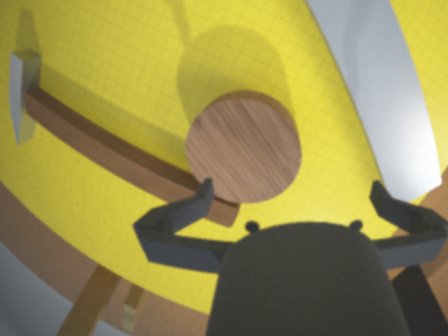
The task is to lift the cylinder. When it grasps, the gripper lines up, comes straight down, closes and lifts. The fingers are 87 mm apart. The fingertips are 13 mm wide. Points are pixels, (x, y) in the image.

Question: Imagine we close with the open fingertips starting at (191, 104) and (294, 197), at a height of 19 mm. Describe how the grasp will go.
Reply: It's held firmly, and lifts cleanly.
